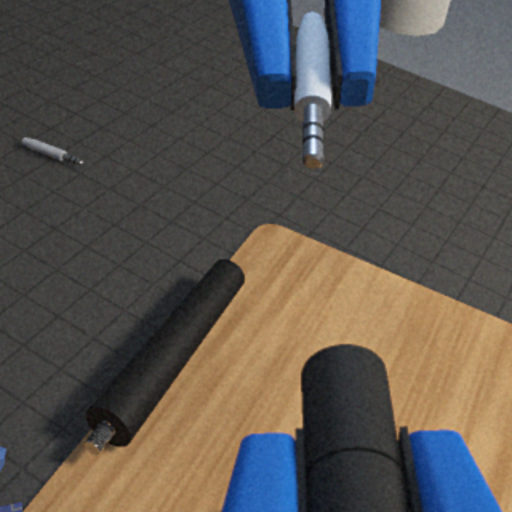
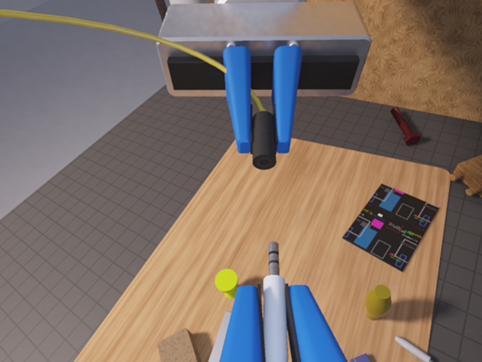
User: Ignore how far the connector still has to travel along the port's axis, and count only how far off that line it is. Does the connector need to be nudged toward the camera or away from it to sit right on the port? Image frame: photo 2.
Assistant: Away from it
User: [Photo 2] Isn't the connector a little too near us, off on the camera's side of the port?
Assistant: Yes
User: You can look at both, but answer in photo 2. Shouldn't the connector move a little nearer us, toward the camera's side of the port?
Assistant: No
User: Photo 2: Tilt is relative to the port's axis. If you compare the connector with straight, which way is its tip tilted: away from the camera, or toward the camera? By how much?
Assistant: Away from the camera, 11 degrees
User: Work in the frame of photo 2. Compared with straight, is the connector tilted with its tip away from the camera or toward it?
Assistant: It's tilted with its tip away from the camera.
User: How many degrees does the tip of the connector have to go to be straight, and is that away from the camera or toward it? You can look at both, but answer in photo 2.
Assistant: 11°, toward the camera
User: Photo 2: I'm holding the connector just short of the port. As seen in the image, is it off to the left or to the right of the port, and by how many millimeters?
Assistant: To the right, 2.5 mm
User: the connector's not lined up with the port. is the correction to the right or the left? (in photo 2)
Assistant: to the left
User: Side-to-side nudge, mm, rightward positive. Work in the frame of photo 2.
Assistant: -2.5 mm
